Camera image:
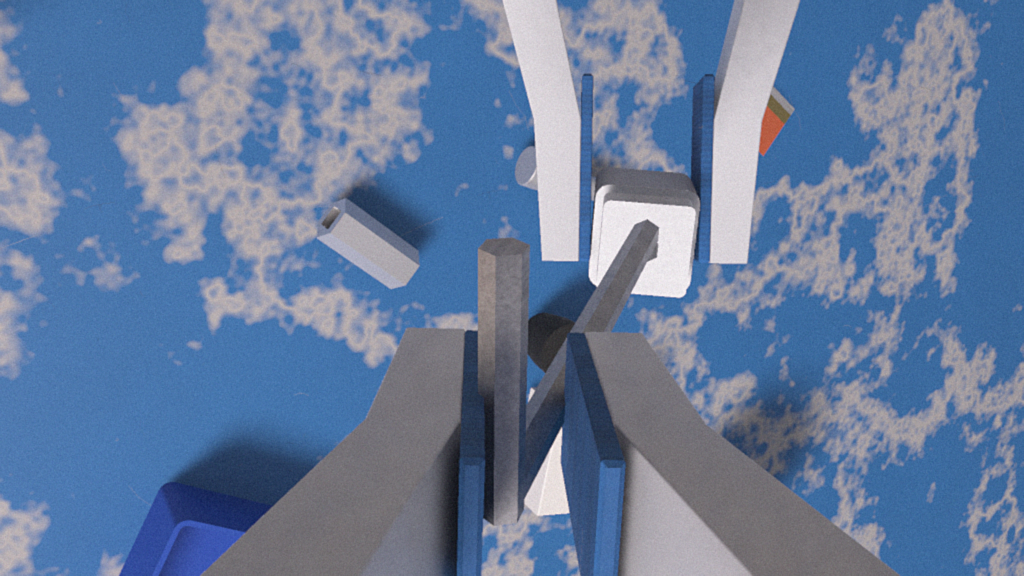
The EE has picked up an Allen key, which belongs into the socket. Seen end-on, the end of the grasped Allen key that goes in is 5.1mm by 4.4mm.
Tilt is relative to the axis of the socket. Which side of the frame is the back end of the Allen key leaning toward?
Left
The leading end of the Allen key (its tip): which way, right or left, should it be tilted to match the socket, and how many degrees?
Left, 14°
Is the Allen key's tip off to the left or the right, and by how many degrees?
The right, 14°
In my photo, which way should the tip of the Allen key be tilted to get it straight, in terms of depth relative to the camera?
Away from the camera
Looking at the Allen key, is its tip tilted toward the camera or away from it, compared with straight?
toward
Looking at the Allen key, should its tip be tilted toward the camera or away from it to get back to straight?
away
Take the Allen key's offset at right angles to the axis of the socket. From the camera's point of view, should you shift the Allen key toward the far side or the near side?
The far side
